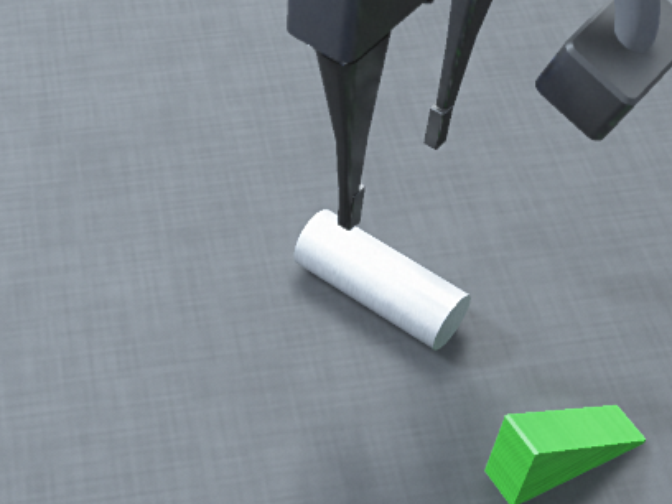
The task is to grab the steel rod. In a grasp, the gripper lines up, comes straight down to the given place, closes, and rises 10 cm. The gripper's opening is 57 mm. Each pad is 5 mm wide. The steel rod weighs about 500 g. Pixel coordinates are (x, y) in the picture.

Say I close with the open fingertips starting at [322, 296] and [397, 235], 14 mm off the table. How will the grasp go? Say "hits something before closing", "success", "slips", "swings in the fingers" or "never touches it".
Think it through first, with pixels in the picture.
Way in: clear.
The fingers overlap it by 17 mm from their tips.
Width at the pads: 31 mm
Once gripped, the pads press on it head-on.
Weight: about 500 g
Center of mass: [380, 278], 14 mm horizontally from the middle of where it's gripped
The pads can hold that.
Answer: success
